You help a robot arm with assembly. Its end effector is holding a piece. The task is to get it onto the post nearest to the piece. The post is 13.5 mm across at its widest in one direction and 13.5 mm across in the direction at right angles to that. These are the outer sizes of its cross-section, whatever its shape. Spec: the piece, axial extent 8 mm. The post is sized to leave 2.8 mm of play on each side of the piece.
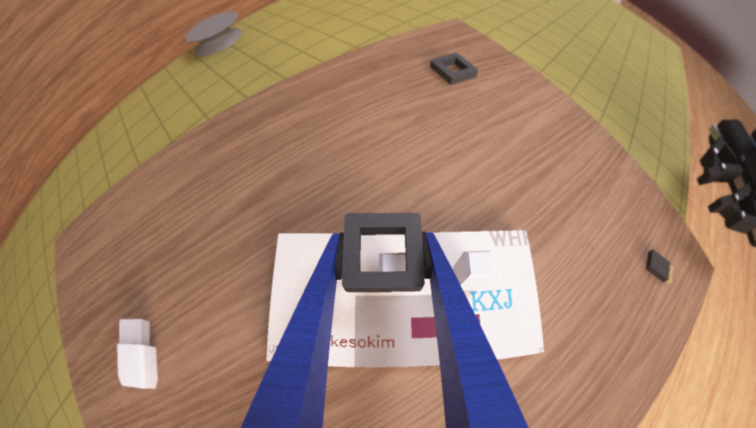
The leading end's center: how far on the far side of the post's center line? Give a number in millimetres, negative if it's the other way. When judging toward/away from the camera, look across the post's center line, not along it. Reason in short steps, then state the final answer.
Leading end at (383, 255), post at (394, 265)
Gap along the axis ≈ 5.9 mm
Pushed straight on, it lands at (383, 259)
Its miss has a component of 5.2 px away from the camera
Scale that way ≈ 2.14 px/mm
Offset = 5.2 / 2.14 = 2.4 mm
Final answer: 2.4
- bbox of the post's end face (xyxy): [382, 254, 406, 276]
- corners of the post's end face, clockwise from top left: (382, 255), (405, 254), (406, 276), (382, 276)
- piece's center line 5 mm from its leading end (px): (383, 251)
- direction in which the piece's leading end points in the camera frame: [0.01, 0.46, 0.89]
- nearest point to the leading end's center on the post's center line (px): (394, 261)
